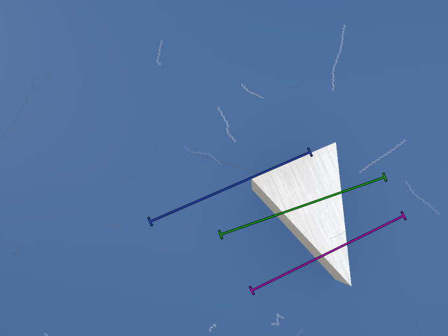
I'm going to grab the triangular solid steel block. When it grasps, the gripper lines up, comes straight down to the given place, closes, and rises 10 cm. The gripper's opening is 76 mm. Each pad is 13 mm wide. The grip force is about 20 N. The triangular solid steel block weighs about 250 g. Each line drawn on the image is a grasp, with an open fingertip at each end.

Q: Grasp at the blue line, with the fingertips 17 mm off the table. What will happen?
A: A finger hits the triangular solid steel block on the way in.
